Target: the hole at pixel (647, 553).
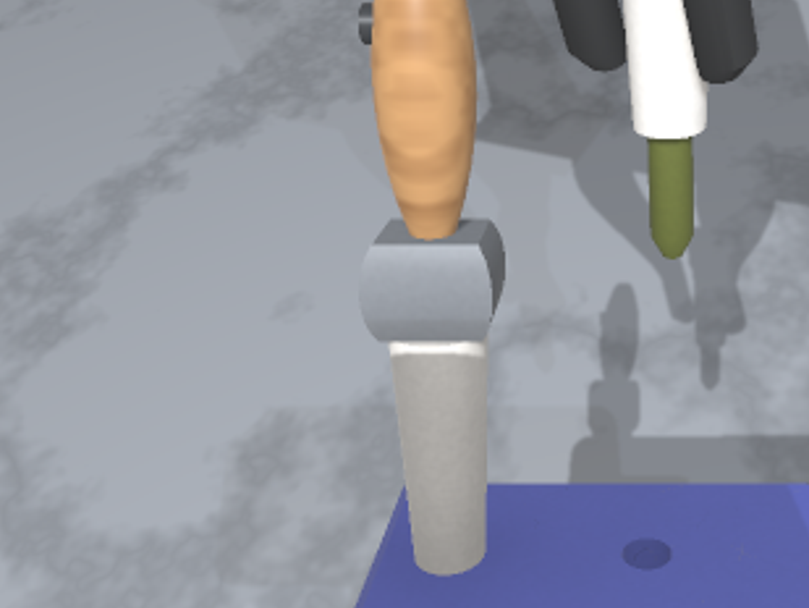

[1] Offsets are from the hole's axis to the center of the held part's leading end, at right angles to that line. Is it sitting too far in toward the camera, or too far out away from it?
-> Too far out away from it

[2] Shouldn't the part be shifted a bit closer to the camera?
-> Yes

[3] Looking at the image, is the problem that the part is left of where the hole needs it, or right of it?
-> It's right of it.

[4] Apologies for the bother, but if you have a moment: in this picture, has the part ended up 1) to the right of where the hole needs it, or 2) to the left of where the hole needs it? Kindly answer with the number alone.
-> 1

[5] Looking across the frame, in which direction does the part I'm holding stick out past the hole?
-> To the right.

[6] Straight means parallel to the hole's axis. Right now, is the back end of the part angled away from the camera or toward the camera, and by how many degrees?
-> Toward the camera, 7 degrees

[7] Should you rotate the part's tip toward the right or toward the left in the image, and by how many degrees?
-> Toward the left, 2°

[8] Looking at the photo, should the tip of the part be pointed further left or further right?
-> It should be pointed further left.

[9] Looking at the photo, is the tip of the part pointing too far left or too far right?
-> It's pointing too far right.
